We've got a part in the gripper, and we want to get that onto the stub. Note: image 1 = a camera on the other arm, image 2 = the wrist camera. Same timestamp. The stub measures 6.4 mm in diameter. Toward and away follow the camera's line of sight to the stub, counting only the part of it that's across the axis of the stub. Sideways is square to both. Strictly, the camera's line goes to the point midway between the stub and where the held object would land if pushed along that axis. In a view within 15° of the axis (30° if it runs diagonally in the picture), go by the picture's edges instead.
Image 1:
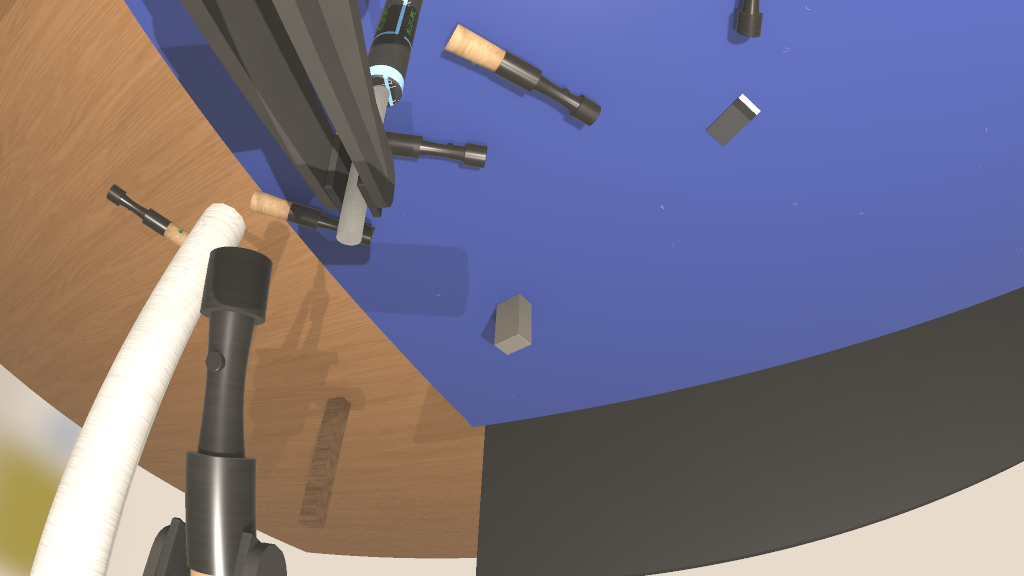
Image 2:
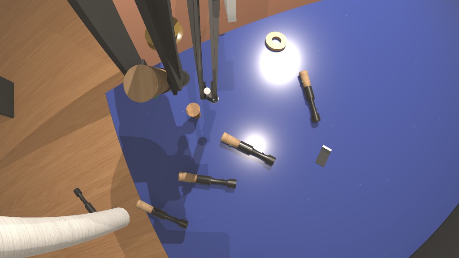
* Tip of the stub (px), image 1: (348, 238)
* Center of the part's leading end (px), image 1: (241, 258)
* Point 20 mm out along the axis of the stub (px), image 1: (336, 312)
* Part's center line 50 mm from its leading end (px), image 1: (220, 484)
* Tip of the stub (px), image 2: (207, 90)
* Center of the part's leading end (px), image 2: (181, 78)
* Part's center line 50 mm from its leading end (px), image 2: (167, 80)
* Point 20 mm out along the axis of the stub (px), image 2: (205, 88)
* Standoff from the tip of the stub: 12 mm
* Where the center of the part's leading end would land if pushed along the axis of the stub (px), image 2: (183, 80)
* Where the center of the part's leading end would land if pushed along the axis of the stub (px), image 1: (253, 215)
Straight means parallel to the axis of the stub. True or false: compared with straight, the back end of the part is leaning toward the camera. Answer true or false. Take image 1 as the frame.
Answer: false
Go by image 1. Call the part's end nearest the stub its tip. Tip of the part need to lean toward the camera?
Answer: No
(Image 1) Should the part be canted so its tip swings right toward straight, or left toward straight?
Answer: Right
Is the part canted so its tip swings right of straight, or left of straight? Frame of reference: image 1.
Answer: Left
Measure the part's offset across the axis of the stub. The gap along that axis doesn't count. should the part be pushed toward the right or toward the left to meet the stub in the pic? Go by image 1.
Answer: toward the right
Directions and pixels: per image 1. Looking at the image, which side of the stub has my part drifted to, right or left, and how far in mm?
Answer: Left, 24 mm
